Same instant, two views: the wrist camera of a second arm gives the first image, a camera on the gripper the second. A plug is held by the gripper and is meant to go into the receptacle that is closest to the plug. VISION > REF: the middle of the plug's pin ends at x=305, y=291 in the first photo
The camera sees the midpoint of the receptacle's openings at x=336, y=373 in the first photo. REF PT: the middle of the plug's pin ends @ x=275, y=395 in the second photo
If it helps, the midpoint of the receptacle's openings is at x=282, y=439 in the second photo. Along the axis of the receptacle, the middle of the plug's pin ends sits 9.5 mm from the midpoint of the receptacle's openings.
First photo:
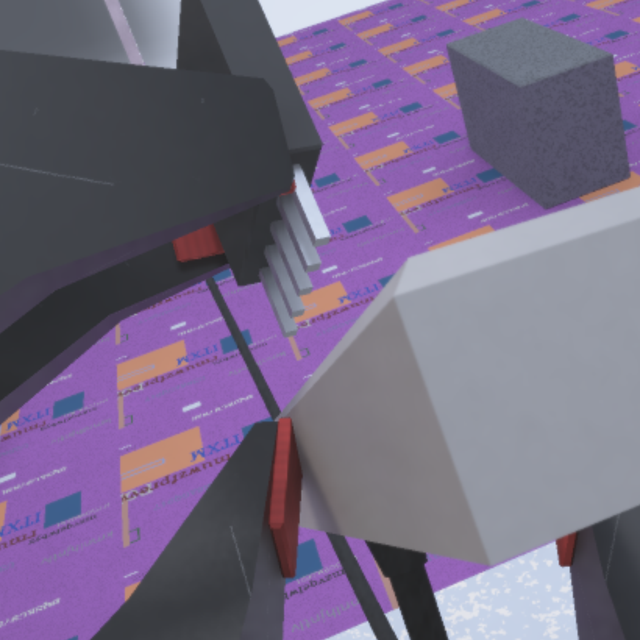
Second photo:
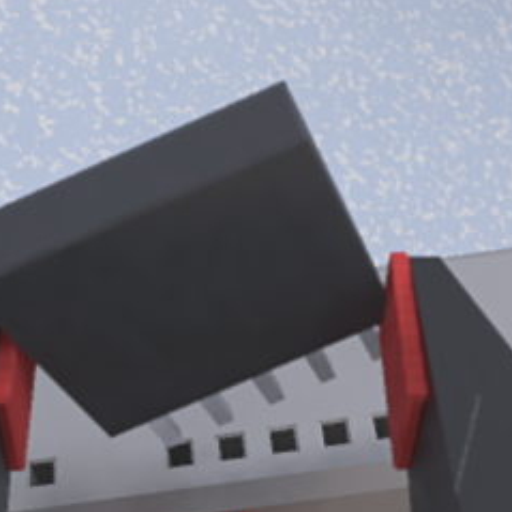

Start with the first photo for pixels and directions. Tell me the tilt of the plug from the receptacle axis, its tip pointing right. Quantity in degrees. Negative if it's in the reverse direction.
3
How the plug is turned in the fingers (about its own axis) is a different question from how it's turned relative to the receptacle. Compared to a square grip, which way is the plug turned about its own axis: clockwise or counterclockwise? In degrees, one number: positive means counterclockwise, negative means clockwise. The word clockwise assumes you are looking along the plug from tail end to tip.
15
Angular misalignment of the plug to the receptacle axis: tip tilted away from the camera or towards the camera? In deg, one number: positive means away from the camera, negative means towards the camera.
-14
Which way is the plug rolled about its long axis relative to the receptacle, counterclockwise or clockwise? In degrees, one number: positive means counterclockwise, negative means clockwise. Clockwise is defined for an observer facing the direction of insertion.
9
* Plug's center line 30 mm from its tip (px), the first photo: x=215, y=75
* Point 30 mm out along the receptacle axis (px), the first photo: x=245, y=115
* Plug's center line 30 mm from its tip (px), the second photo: x=150, y=220
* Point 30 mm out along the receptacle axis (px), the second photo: x=261, y=266
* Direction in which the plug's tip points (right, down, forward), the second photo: [0.33, 0.55, 0.76]
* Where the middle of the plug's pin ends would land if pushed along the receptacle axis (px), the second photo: x=281, y=442
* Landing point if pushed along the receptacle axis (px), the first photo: x=334, y=374
